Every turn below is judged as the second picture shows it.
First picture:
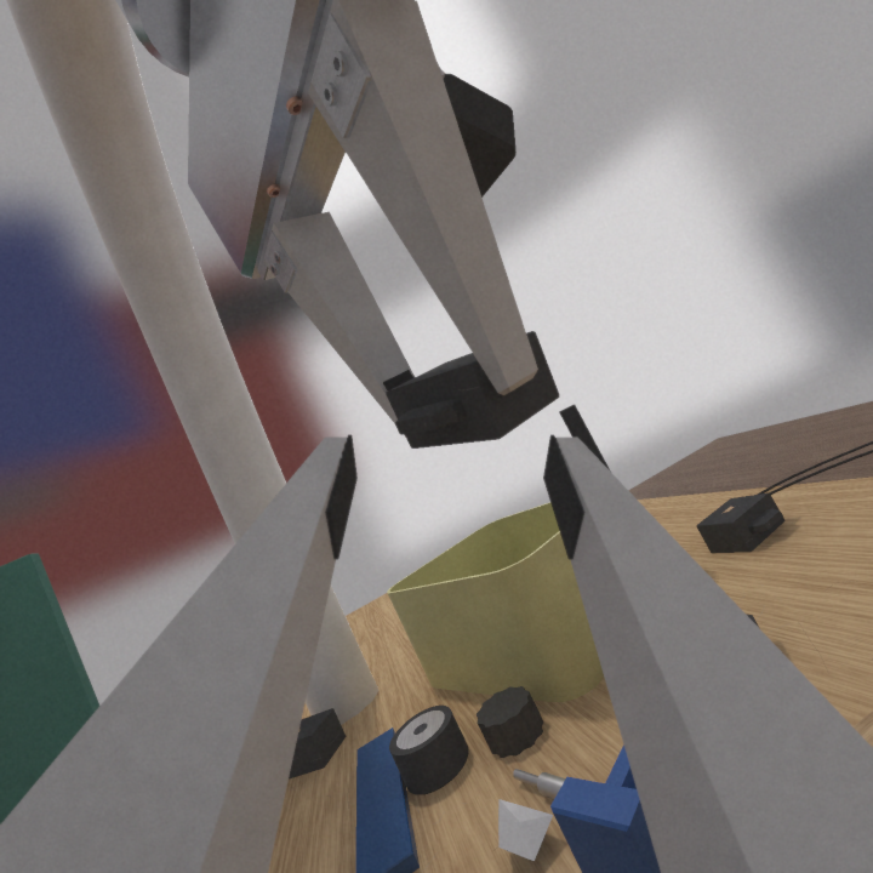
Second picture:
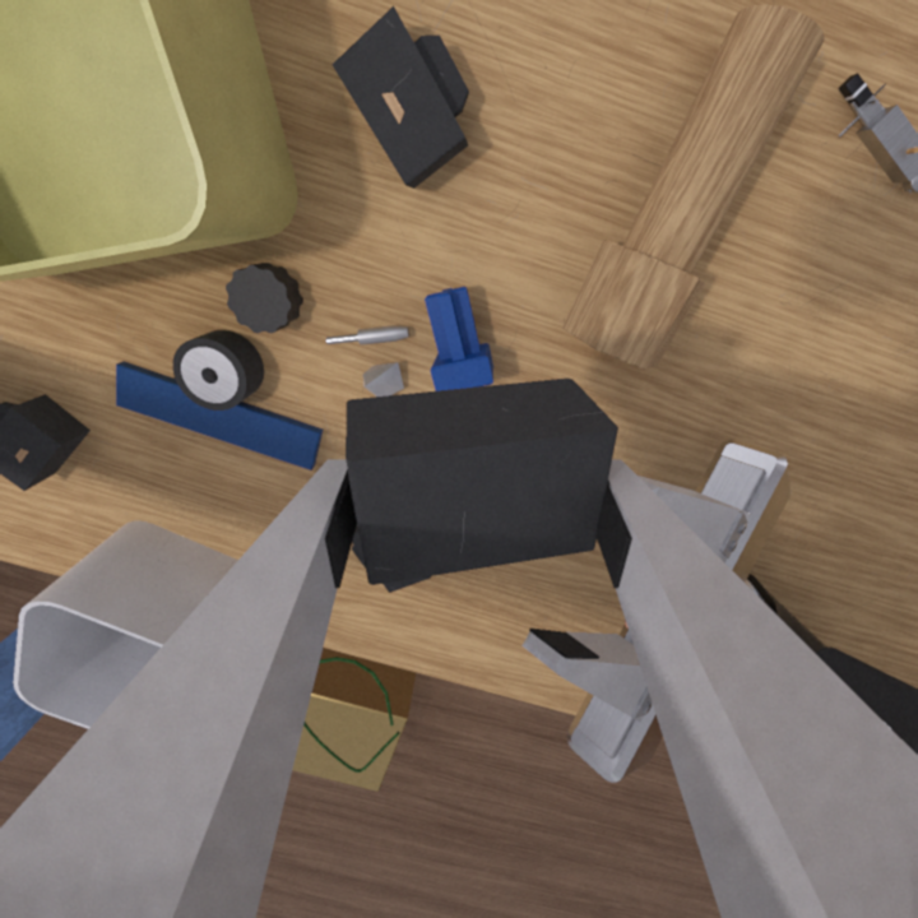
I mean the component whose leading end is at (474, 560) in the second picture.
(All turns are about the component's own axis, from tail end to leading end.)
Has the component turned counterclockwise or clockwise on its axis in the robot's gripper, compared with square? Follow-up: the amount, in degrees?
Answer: counterclockwise, 11 degrees
